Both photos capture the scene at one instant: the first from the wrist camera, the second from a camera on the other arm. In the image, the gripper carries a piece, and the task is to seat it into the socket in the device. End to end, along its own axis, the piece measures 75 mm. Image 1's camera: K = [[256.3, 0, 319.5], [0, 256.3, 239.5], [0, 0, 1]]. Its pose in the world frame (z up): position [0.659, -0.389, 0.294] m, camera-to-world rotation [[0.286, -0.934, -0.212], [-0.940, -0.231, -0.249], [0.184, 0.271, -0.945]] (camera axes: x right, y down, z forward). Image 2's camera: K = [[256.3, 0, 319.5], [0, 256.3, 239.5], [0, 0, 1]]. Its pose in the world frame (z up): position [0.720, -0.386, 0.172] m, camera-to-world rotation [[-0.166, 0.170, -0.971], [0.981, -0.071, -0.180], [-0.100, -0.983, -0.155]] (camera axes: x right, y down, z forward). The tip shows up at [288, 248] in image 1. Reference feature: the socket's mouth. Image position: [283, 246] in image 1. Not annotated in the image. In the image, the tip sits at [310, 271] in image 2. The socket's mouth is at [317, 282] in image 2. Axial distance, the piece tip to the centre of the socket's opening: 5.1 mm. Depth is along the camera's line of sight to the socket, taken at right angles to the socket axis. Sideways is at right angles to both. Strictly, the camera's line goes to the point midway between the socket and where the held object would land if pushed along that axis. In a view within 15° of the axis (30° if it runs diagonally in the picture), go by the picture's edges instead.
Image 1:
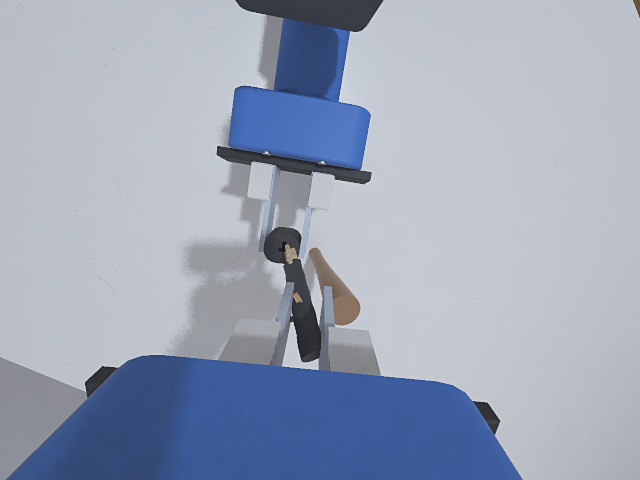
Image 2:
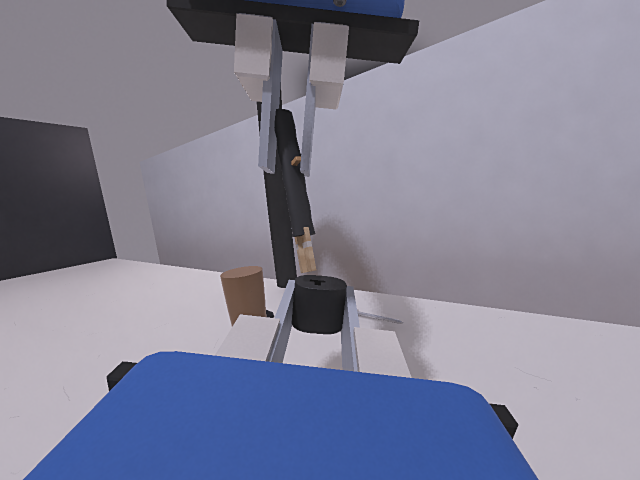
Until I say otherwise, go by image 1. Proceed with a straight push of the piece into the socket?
No. Tilt the piece's tail end 19° to the left and 10° nearer to the camera, pivoting on its tip. Twist it 28° clockwise, as seen from its tail end. Move the piece 3.0 mm to the left and 2.1 mm further from the camera. Then slide it straight in.
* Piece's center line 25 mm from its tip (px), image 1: [294, 273]
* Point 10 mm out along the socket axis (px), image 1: [281, 251]
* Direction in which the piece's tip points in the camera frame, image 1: [-0.23, -0.52, 0.82]
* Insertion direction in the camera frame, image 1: [0.01, -0.27, 0.96]
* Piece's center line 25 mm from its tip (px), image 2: [300, 215]
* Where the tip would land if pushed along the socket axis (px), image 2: [309, 282]
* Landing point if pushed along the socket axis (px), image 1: [289, 245]
